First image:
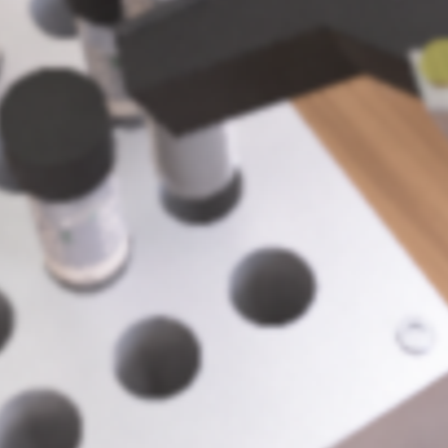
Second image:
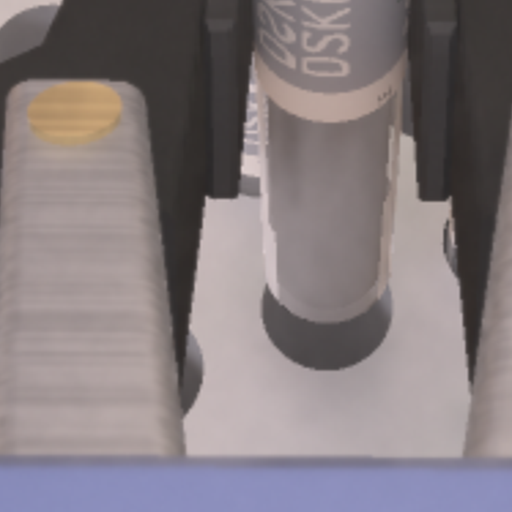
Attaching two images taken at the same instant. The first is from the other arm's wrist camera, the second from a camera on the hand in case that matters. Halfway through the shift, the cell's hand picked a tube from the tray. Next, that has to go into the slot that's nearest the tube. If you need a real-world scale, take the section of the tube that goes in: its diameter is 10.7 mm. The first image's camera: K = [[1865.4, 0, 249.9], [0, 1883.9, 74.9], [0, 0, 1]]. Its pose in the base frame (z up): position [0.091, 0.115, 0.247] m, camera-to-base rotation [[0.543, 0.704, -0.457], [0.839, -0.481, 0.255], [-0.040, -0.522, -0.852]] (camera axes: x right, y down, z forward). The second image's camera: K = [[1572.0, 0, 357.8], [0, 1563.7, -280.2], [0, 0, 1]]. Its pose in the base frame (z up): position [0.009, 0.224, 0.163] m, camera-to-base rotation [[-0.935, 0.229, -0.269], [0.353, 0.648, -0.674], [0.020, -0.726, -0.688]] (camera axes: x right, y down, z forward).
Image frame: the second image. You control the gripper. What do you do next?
It's lined up and straight, so push it straight in.
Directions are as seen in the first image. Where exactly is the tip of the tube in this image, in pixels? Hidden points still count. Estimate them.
(194,164)
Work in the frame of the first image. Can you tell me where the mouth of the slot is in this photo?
(200,187)
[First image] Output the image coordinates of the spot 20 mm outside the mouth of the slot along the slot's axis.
(190,108)
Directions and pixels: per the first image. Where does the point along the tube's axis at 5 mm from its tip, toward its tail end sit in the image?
(192,144)
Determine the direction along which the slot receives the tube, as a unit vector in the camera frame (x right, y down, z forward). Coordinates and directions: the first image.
[0.04, 0.52, 0.85]
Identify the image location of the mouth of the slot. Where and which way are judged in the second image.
(327,305)
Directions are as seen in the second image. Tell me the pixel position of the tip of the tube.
(327,267)
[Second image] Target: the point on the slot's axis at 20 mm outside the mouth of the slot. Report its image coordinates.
(328,186)
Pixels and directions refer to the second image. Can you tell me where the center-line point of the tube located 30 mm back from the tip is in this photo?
(330,64)
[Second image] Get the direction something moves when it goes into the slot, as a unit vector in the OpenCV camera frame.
[-0.02, 0.73, 0.69]
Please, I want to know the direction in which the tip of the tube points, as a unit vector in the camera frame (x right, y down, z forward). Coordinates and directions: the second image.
[-0.02, 0.73, 0.69]
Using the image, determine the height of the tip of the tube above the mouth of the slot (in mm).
6 mm
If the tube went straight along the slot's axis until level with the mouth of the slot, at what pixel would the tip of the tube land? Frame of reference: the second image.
(327,302)
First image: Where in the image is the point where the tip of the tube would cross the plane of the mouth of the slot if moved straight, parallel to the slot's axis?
(198,187)
